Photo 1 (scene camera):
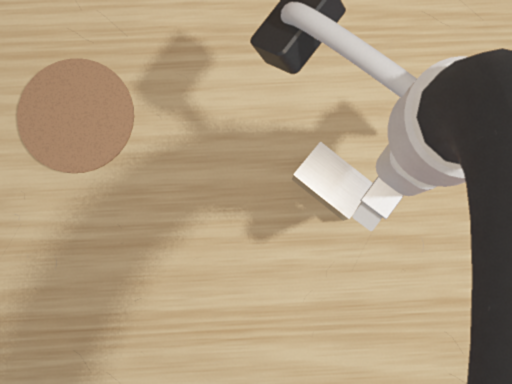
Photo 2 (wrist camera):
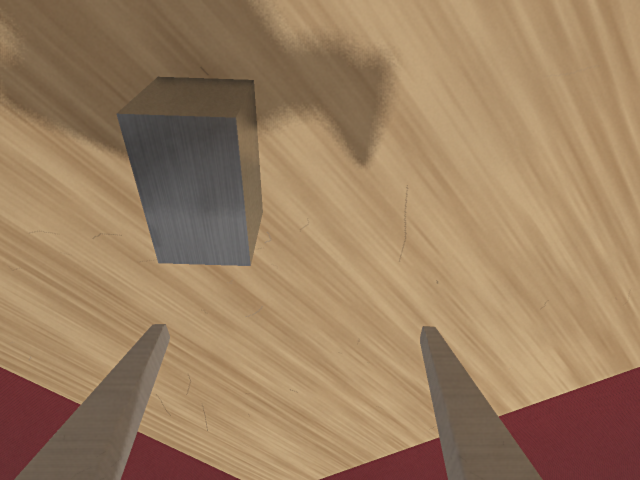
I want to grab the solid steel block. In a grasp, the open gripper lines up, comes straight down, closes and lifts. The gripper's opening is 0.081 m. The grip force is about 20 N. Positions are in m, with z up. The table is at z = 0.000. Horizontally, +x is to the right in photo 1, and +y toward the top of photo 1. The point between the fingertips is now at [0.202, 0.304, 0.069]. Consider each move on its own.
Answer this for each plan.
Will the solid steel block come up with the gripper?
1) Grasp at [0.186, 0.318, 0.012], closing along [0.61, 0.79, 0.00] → No
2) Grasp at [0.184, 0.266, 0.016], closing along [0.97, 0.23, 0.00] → No
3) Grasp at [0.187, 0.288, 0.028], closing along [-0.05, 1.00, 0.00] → No
